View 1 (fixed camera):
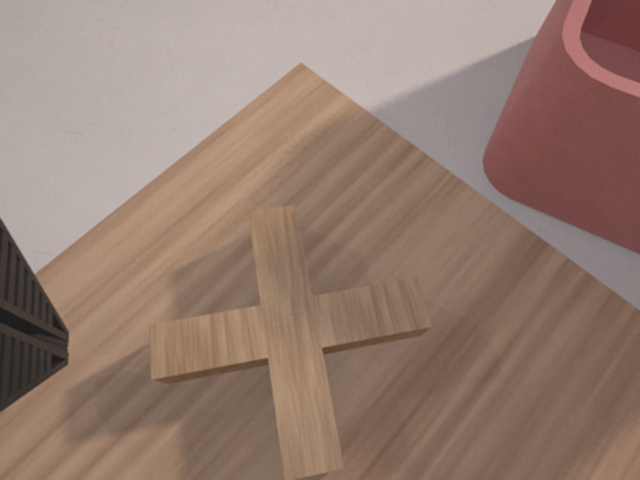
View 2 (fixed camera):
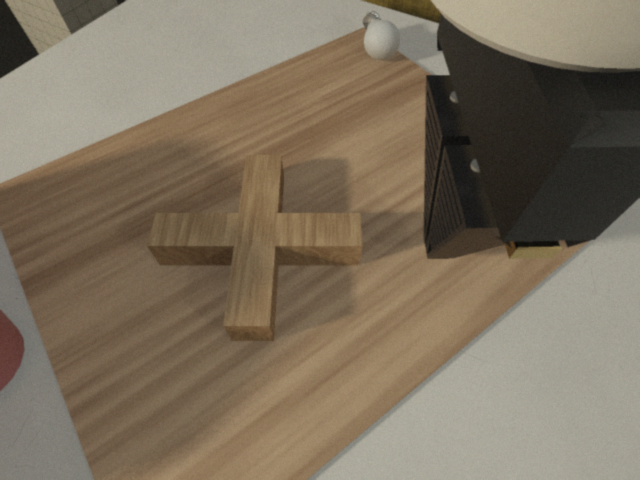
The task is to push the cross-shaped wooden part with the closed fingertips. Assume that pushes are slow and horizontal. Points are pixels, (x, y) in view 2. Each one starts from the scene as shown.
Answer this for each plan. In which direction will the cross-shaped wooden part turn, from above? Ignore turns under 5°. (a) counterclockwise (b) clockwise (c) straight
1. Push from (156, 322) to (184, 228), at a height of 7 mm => b
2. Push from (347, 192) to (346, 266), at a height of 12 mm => b
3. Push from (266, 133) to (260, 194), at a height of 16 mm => c
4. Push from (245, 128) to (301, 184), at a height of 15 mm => b
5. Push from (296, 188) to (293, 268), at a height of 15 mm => b
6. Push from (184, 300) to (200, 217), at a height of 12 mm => b
